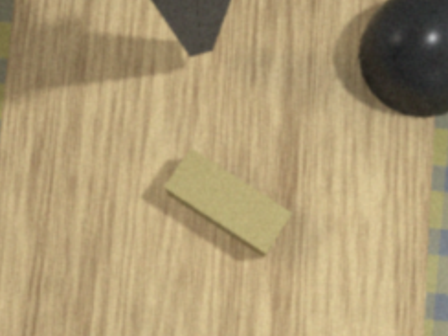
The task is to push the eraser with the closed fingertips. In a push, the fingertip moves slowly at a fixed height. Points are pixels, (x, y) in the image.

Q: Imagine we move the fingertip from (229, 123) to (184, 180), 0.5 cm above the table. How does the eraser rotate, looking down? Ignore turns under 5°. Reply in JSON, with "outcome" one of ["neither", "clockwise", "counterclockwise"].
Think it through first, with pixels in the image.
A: In the image, it goes mostly down.
The center of mass is at (228, 203).
The push's line passes left of the center of mass.
Pushing down, left of the center of mass, turns it counterclockwise.
Answer: {"outcome": "counterclockwise"}
